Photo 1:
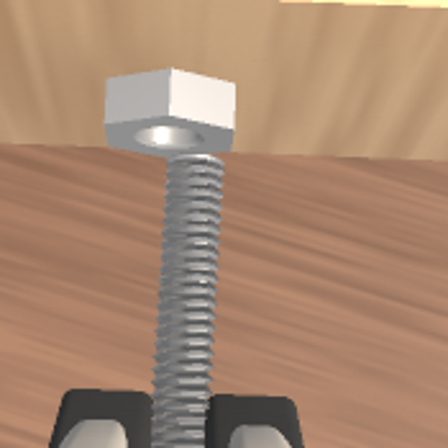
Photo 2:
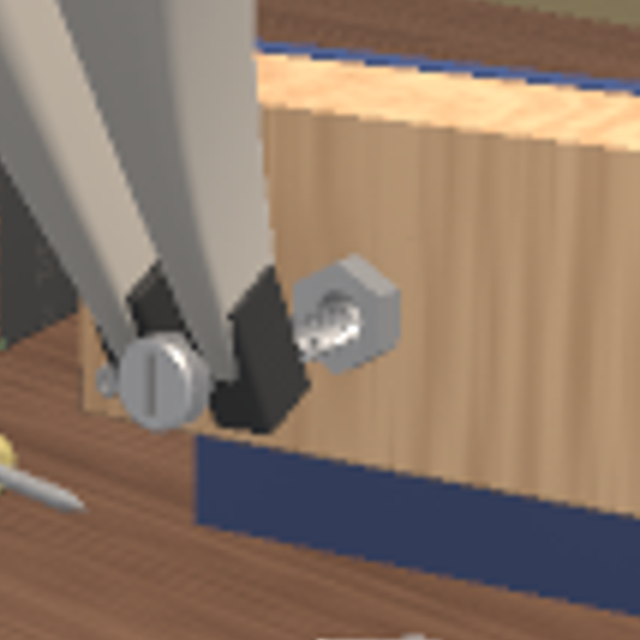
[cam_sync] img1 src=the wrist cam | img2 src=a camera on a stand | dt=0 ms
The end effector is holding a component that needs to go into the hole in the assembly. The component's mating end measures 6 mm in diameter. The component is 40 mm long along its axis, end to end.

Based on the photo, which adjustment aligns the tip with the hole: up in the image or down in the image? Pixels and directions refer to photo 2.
up
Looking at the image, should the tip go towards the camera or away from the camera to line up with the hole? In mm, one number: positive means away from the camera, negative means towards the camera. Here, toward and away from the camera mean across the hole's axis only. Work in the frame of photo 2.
+2.4
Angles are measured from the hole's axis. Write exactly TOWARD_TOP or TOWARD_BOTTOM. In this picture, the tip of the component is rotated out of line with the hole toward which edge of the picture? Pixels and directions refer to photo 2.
TOWARD_BOTTOM
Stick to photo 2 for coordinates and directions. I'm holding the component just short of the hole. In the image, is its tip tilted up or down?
Down
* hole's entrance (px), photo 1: (169, 138)
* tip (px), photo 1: (195, 161)
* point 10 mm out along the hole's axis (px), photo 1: (164, 236)
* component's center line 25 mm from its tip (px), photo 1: (179, 418)
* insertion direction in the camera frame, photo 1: [0.04, -0.94, 0.35]
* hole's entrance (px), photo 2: (336, 318)
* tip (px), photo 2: (344, 326)
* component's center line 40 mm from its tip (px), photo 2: (152, 384)
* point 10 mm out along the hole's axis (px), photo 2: (291, 335)
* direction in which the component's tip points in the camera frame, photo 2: [0.67, -0.21, 0.72]
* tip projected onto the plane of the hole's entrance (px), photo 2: (354, 322)
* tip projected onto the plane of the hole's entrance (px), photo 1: (196, 139)
